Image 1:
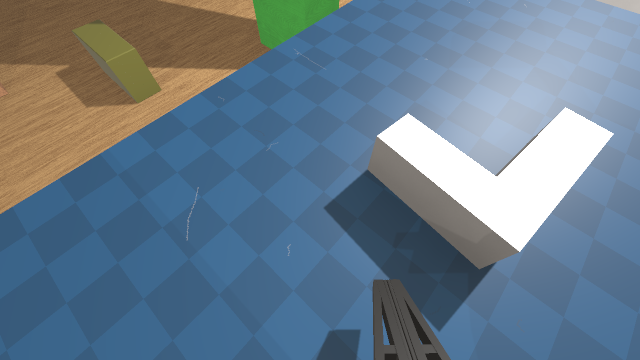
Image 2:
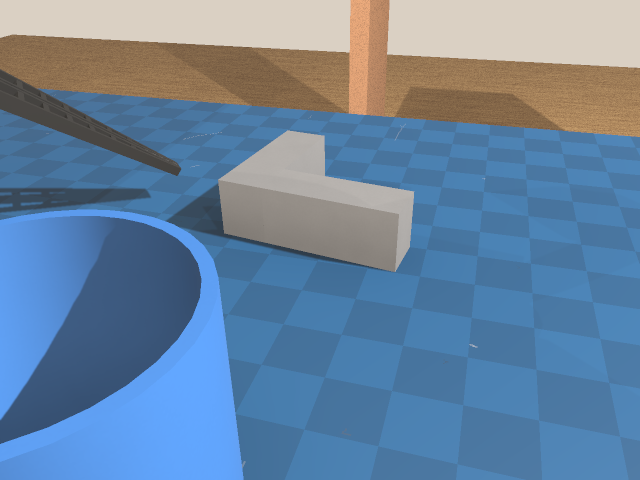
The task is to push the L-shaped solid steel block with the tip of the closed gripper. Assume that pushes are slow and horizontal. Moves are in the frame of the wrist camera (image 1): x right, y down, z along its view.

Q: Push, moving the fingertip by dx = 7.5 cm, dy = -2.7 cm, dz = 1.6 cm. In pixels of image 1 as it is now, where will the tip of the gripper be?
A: (537, 211)

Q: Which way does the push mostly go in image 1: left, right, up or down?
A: right

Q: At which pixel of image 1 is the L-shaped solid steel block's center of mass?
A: (487, 180)

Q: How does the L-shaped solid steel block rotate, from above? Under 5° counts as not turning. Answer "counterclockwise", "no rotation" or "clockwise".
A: counterclockwise

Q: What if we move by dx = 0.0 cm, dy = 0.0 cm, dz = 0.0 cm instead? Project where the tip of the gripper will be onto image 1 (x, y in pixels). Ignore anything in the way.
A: (385, 283)
